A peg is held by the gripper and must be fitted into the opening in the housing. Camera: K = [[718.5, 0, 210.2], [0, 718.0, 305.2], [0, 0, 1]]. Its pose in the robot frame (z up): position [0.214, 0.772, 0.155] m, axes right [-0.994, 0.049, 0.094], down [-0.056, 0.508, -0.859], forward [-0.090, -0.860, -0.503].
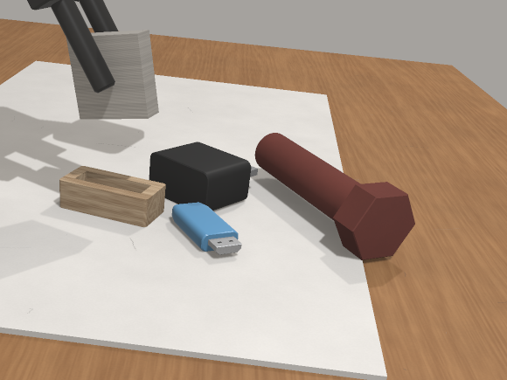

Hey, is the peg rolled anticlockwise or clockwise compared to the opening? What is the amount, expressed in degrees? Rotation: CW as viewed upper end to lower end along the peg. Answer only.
0°
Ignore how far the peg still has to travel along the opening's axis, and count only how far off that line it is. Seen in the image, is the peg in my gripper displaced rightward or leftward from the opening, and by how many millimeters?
Rightward, 2.2 mm
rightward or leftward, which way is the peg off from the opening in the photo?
rightward
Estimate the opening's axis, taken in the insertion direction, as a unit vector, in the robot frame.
[0.00, 0.00, -1.00]
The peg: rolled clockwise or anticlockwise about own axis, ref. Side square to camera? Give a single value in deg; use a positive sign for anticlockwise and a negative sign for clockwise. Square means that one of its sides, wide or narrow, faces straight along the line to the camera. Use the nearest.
-28
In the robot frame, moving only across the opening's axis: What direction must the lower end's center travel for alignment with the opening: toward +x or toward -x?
+x
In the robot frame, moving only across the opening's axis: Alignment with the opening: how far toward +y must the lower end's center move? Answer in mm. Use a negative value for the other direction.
0.1
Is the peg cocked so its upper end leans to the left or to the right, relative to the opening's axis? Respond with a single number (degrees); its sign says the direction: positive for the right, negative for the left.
-10
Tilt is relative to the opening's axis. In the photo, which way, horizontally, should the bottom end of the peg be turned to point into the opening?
Left
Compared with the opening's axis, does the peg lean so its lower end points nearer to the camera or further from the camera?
nearer
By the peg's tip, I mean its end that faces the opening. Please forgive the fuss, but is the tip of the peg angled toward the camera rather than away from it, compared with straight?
Yes
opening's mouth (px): [113, 181]
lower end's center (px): [119, 115]
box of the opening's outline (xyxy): [74, 170, 151, 193]
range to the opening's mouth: 38.9 cm
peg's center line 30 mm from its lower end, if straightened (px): [121, 54]
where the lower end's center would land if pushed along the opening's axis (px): [117, 182]
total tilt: 11°
